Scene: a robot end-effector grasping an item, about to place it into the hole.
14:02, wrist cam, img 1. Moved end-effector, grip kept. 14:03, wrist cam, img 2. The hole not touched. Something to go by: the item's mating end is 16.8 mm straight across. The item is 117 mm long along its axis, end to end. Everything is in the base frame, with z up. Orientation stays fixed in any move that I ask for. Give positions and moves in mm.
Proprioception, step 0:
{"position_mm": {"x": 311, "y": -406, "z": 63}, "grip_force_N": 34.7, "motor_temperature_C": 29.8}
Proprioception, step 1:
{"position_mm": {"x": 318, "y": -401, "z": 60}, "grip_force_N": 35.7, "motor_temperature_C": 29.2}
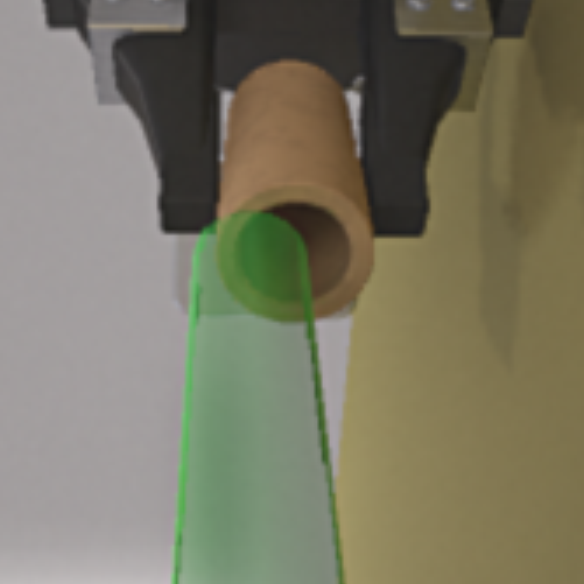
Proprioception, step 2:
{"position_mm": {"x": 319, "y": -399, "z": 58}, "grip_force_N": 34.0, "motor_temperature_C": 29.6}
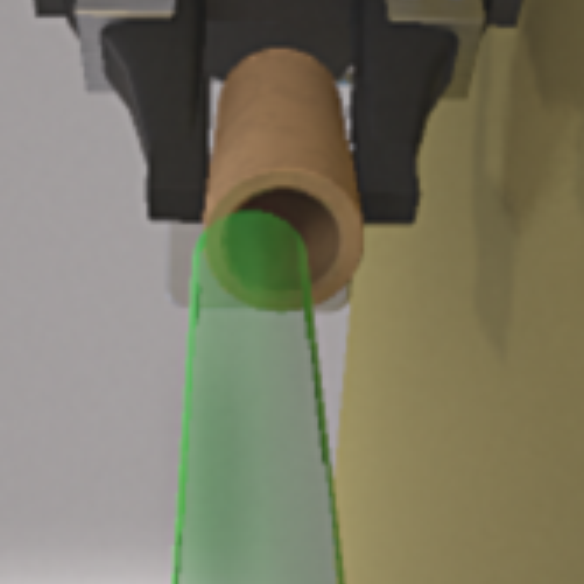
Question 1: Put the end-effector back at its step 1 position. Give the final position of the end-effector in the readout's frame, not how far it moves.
{"x": 318, "y": -401, "z": 60}
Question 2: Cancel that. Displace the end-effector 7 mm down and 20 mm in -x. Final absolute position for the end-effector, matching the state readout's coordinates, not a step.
{"x": 299, "y": -399, "z": 51}
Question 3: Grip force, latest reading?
34.0 N
